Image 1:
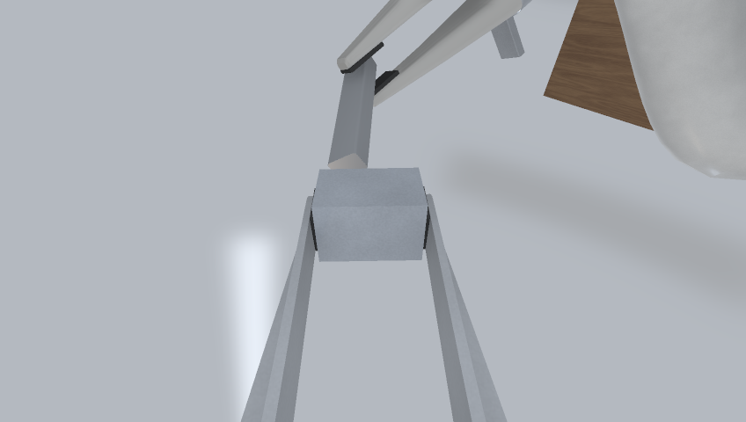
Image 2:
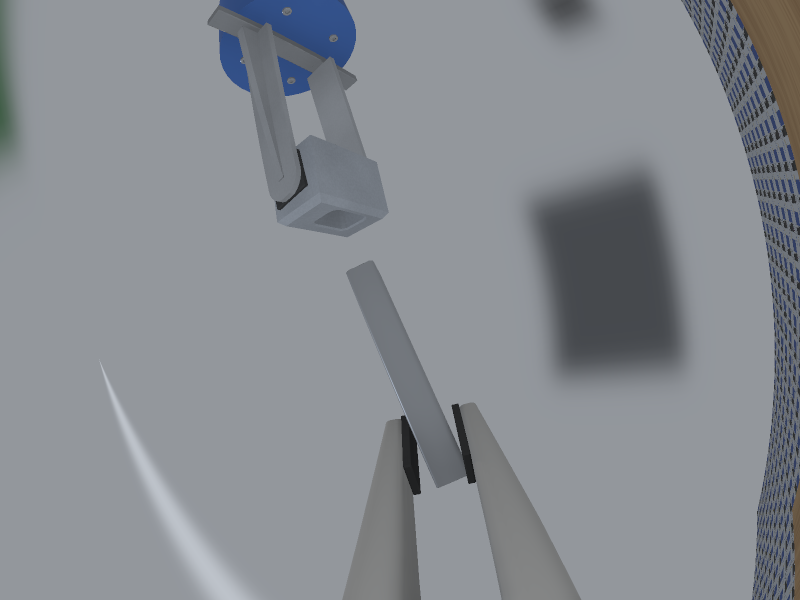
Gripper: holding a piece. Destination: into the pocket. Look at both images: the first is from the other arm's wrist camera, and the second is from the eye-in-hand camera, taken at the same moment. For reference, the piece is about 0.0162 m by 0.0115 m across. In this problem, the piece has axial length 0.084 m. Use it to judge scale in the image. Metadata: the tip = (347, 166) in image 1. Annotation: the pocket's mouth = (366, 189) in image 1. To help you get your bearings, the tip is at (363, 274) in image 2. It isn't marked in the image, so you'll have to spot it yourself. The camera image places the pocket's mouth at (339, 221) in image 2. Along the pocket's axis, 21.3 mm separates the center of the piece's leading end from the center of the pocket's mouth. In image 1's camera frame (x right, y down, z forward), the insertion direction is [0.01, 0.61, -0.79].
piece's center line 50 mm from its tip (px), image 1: (356, 99)
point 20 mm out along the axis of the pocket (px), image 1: (366, 165)
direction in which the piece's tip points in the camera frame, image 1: [-0.07, 0.81, -0.58]
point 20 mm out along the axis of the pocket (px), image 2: (349, 268)
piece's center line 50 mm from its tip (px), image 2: (414, 389)
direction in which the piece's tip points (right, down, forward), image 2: [-0.38, -0.83, 0.40]
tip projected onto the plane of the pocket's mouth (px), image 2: (353, 225)
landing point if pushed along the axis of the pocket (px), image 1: (345, 191)
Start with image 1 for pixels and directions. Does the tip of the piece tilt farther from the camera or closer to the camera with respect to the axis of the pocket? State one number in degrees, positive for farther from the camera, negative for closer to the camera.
16.9
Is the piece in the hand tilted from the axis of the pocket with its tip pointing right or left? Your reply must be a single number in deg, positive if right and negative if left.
-3.2
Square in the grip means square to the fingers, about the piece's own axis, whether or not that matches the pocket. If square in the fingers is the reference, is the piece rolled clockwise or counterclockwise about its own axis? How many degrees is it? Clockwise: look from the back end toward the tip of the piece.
counterclockwise, 1.3°
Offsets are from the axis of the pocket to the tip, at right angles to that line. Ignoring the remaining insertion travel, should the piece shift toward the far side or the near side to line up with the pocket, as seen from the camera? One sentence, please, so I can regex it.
It should shift toward the near side.
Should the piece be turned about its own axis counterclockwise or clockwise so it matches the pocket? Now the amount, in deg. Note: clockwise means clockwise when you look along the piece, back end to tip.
counterclockwise, 31.0°
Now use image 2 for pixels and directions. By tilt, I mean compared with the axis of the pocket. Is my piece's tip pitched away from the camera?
Yes.
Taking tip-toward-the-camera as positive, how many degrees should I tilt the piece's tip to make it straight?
14.3 degrees
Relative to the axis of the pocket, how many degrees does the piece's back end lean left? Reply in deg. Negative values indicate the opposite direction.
-9.7
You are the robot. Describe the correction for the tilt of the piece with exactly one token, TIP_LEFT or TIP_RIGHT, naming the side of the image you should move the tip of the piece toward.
TIP_RIGHT
